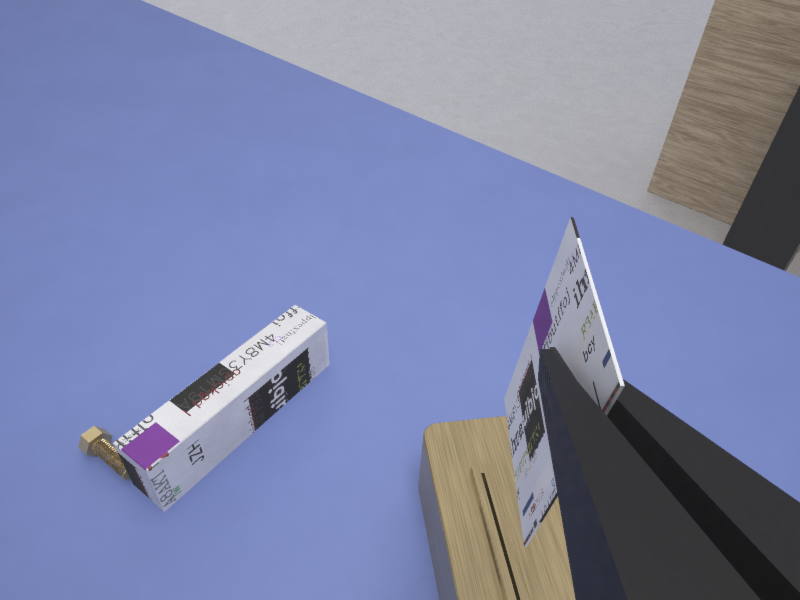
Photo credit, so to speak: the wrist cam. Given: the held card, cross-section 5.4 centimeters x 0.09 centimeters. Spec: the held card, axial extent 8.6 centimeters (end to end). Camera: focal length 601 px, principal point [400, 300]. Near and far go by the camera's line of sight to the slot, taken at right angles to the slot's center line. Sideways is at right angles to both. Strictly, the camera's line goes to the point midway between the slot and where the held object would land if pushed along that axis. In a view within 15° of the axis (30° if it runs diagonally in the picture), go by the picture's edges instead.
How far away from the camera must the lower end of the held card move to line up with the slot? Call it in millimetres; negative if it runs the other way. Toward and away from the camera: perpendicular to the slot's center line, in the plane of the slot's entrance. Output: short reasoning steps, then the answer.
Tip at [514, 466], slot at [500, 535]
Gap along the axis ≈ 41.8 mm
Pushed straight in, it lands at [497, 527]
Its miss has a component of 7.0 px away from the camera
Scale that way ≈ 2.4 px/mm
Offset = 7.0 / 2.4 = 2.9 mm
So: -2.9

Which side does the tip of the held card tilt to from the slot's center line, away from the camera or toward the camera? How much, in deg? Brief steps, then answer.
Tip at [514, 466]
50 mm back along its center line: [553, 379]
If it were straight, that would be at [542, 367]
The difference has a component of 8.0 px toward the camera
At about 2.59 px/mm, that's 8.0 / 2.59 = 3.1 mm
Its upper end leans asin(3.1 / 50) = 4° that way, so its tip points away from the camera
So: 4° away

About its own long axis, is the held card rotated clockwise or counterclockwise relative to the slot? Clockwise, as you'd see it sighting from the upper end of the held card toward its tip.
clockwise

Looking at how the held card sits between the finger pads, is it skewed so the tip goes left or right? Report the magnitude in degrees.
5° left
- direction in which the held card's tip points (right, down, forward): [-0.08, 0.68, 0.73]
